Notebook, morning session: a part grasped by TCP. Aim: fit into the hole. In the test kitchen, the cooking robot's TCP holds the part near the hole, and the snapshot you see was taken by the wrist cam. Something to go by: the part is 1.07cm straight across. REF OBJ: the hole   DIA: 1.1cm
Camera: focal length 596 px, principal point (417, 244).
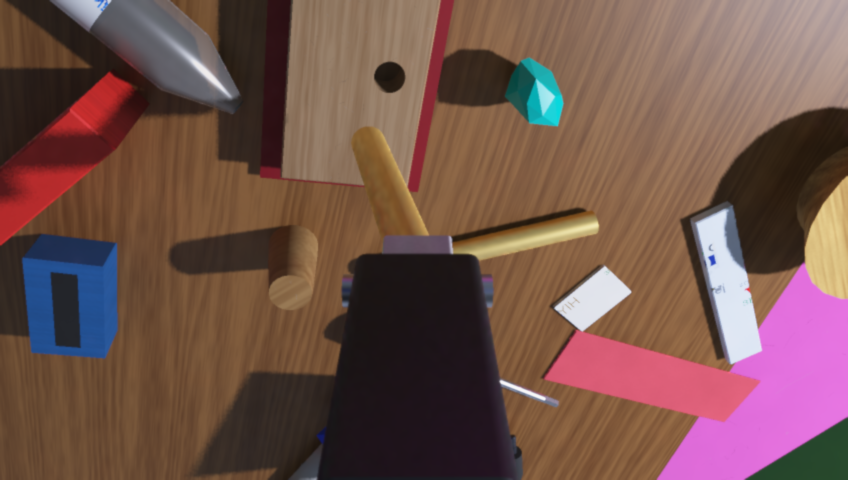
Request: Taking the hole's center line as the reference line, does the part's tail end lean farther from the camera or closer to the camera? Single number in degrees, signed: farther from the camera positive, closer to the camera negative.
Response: 1
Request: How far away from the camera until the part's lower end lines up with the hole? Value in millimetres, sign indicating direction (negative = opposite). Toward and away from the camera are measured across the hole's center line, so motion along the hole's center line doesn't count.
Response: -10.3
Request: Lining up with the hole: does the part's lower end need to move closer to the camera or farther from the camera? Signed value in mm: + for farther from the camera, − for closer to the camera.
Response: -10.3
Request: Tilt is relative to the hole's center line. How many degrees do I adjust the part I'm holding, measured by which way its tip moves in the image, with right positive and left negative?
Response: 4°
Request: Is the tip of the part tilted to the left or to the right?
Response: The tip is tilted to the left.
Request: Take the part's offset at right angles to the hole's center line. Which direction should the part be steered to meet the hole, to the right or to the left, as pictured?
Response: It should be steered to the right.
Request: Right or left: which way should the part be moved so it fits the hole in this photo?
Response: right
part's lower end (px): (368, 142)
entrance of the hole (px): (389, 77)
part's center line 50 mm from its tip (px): (397, 217)
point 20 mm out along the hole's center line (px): (396, 95)
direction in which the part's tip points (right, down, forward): [-0.21, -0.52, 0.83]
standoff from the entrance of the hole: 26.3 mm
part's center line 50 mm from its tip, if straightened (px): (382, 217)
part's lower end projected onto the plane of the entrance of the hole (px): (362, 114)
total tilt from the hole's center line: 4 degrees
